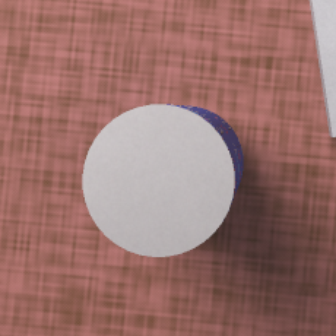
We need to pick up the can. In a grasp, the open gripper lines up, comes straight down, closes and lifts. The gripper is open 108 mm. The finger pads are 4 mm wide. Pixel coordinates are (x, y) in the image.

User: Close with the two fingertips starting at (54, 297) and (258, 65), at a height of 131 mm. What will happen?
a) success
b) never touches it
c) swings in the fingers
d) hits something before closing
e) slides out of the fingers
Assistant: a
